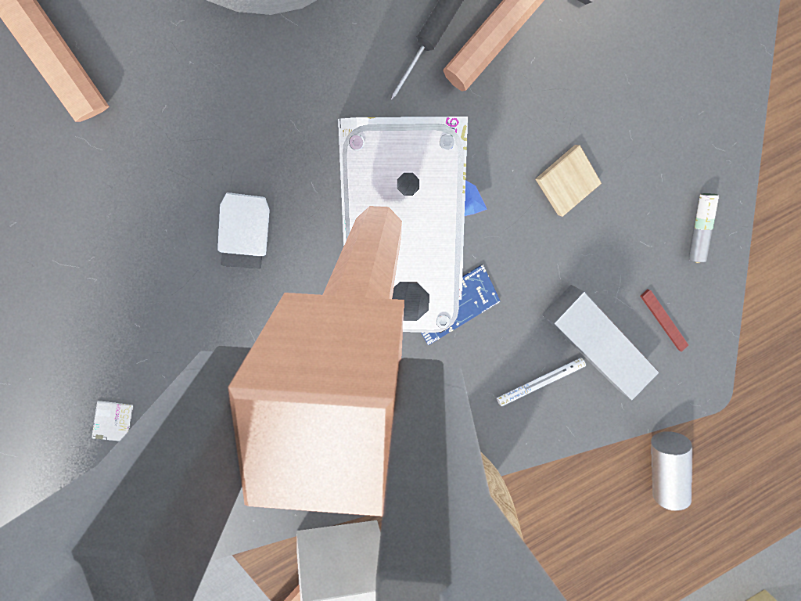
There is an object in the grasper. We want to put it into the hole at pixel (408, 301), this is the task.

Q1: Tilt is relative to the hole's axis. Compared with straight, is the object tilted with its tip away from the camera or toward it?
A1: It's tilted with its tip toward the camera.
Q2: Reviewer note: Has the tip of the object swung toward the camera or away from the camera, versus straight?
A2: The tip has swung 6° toward the camera.
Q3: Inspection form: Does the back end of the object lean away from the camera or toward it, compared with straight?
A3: The back end leans 6° away from the camera.
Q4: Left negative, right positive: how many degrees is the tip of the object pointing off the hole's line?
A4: -4°
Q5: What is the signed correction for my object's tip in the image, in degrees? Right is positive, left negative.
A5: 4°
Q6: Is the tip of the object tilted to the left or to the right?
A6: The tip is tilted to the left.
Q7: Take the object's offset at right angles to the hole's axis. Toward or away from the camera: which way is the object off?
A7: Toward the camera
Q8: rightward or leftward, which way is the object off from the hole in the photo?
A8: leftward
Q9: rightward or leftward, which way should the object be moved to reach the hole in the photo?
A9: rightward
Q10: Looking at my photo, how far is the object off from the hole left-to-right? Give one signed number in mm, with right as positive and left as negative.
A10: -18 mm
